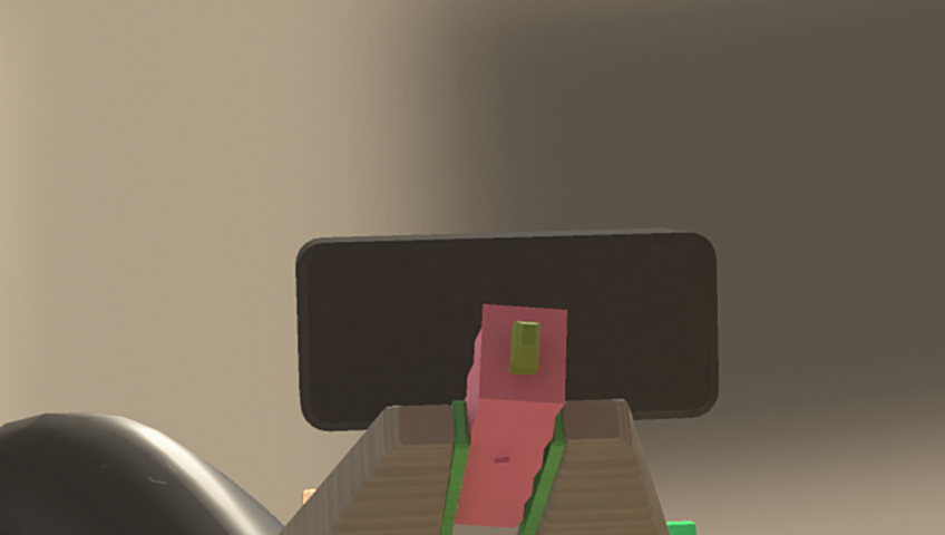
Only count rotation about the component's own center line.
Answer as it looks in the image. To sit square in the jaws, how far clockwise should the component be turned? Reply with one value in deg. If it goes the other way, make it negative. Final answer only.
-5.9
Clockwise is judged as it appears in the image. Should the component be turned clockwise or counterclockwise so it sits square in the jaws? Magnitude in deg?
5.9° counterclockwise
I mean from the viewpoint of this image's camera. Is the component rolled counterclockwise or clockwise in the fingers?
Clockwise
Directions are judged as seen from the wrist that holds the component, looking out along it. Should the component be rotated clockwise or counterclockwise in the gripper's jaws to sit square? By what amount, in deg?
5.9° clockwise
